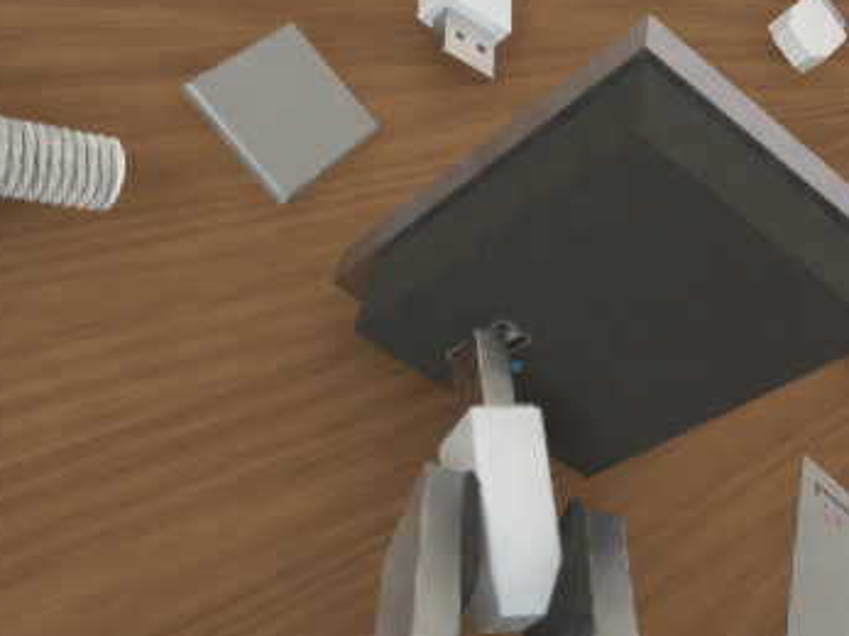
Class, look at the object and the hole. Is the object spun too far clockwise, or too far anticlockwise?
anticlockwise

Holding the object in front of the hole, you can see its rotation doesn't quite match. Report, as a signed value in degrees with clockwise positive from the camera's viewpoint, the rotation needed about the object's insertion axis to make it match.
+22 degrees

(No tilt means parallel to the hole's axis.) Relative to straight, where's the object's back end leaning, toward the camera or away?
It's leaning away from the camera.

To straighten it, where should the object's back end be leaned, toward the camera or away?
It should be leaned toward the camera.

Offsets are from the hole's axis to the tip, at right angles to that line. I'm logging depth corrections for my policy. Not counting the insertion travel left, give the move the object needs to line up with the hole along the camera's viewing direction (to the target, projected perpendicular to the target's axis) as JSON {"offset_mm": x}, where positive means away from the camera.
{"offset_mm": 2}

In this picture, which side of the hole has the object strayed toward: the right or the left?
It has strayed toward the left.

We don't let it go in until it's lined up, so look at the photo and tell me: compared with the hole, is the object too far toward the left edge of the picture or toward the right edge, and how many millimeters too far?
Toward the left edge, 1 mm

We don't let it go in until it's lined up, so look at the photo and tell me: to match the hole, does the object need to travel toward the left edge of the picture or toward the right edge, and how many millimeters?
Toward the right edge, 1 mm

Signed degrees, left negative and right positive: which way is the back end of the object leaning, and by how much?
+18°

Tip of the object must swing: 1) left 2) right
2

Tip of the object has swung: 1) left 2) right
1
